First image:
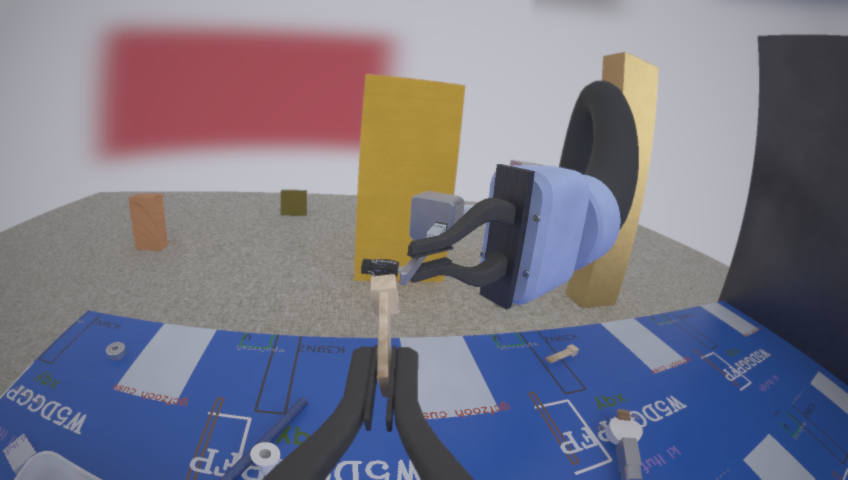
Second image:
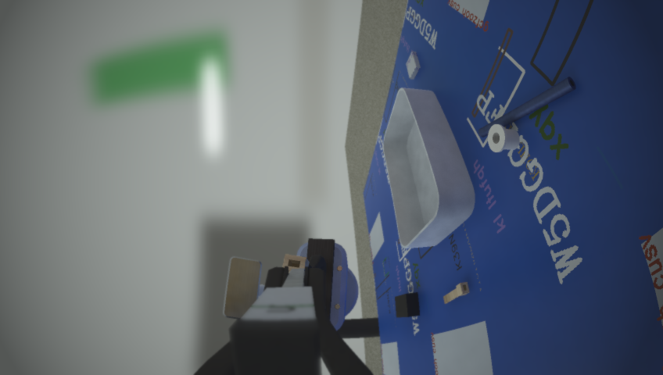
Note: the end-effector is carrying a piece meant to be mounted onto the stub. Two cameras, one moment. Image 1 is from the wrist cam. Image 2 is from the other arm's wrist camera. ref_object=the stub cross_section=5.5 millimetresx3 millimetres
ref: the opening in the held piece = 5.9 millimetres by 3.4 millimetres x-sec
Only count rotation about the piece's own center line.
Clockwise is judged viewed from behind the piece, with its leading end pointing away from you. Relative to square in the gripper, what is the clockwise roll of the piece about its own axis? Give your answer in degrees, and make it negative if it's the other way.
-5
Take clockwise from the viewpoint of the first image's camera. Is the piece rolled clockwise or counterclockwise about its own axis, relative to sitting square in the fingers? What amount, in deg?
5° counterclockwise
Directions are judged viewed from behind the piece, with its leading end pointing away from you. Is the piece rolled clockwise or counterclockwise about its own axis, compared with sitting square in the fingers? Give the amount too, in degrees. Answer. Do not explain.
5° counterclockwise
